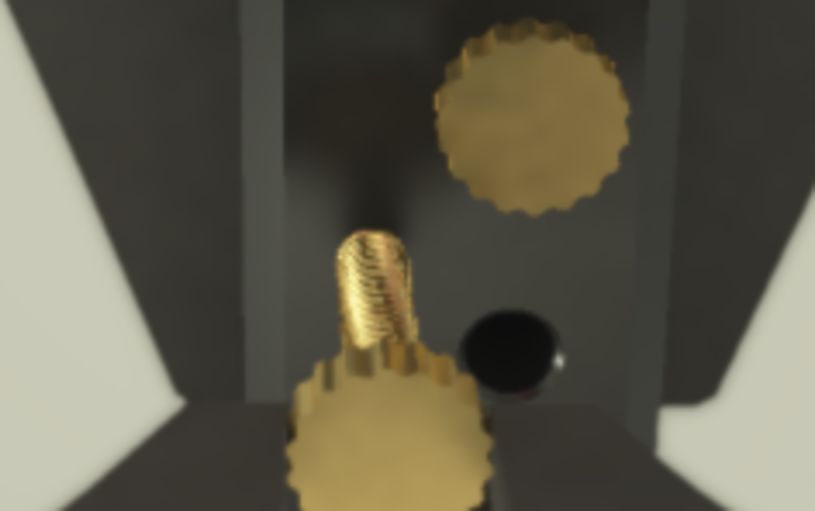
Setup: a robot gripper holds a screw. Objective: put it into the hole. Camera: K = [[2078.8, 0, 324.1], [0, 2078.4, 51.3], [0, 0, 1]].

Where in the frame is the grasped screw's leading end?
(372,260)

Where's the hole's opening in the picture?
(510,356)

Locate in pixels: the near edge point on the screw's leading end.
(368,228)

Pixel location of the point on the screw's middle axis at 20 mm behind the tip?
(389,453)

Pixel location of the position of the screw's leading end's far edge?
(376,292)

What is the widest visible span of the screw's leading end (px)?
72 px

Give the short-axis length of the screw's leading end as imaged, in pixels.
64 px

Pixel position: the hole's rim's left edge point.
(465,361)

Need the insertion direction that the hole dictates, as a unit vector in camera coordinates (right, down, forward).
[0.01, -0.32, 0.95]

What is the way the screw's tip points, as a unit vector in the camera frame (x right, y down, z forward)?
[-0.02, -0.36, 0.93]

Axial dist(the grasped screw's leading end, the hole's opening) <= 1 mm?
Yes

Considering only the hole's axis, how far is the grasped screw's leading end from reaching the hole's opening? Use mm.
0.2 mm

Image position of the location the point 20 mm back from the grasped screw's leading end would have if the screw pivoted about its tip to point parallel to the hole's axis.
(379,440)

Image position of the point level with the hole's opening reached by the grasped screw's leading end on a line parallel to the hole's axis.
(372,258)

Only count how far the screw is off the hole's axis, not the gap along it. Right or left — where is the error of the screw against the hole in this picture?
Left

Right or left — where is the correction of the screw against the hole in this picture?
Right

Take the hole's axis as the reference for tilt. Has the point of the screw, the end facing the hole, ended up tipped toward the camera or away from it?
Toward the camera

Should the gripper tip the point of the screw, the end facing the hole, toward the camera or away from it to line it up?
Away from it

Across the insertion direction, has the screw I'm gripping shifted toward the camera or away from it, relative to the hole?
It has shifted toward the camera.

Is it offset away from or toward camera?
Toward
